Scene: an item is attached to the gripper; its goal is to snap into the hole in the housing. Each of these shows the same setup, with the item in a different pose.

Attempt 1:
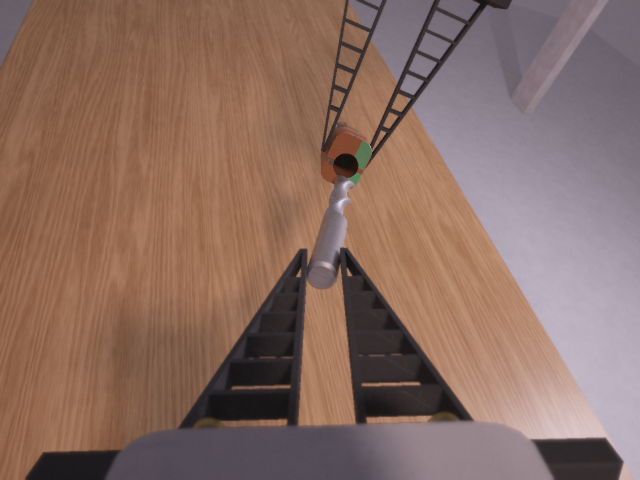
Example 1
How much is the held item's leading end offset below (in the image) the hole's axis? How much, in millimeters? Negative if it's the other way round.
8.4
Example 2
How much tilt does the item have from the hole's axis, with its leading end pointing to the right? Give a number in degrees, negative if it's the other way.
7

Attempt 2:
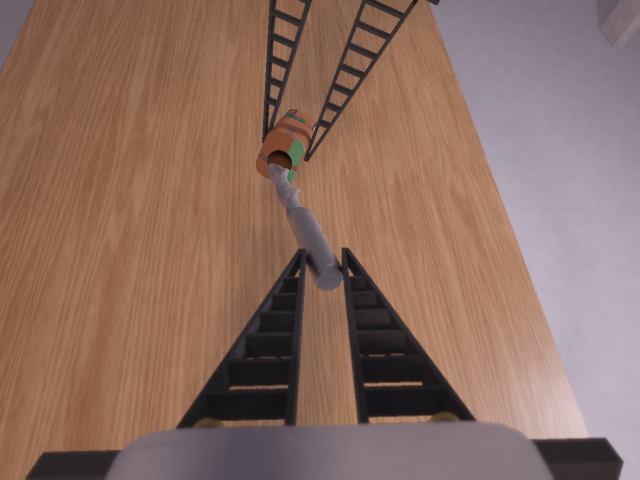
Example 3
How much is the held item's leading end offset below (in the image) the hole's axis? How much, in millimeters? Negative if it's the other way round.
1.6
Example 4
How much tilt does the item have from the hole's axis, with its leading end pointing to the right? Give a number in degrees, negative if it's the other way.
-23

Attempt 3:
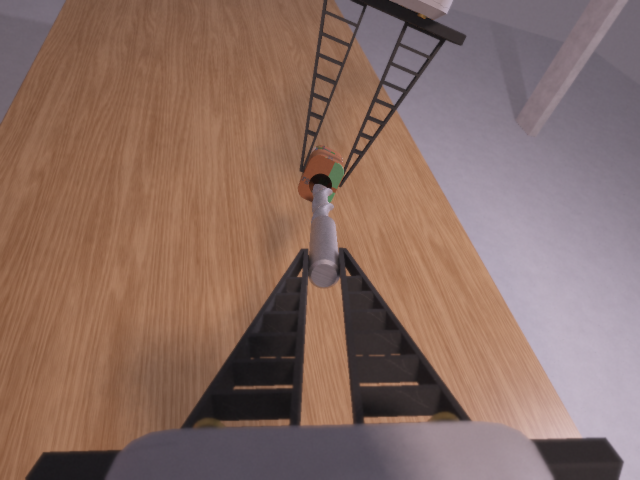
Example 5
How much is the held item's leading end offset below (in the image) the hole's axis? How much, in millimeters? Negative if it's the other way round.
-2.2
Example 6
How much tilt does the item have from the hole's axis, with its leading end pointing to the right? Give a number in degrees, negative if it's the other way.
-1
